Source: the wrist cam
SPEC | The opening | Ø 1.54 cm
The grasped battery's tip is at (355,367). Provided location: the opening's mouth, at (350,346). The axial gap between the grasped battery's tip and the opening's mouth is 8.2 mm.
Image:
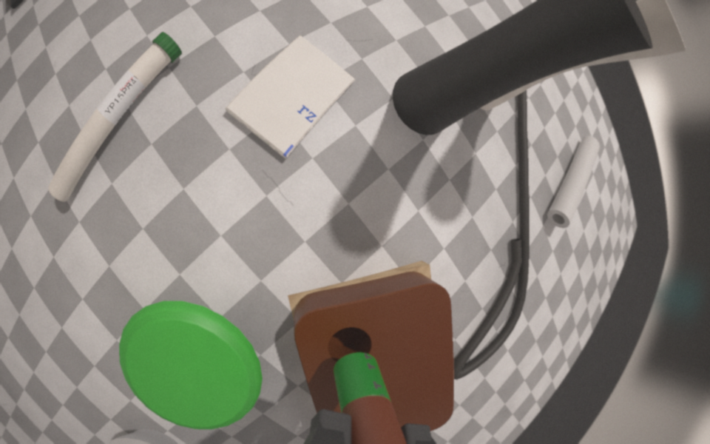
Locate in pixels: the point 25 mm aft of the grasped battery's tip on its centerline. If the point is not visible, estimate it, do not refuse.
(372,430)
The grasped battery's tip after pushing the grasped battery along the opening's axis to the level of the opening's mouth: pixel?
(351,355)
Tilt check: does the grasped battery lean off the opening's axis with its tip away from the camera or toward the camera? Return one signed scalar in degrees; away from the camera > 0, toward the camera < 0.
-13
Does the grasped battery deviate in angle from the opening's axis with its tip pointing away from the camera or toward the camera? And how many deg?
Toward, 13 deg
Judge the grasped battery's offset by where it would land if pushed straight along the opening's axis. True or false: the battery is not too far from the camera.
False
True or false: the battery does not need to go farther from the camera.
True
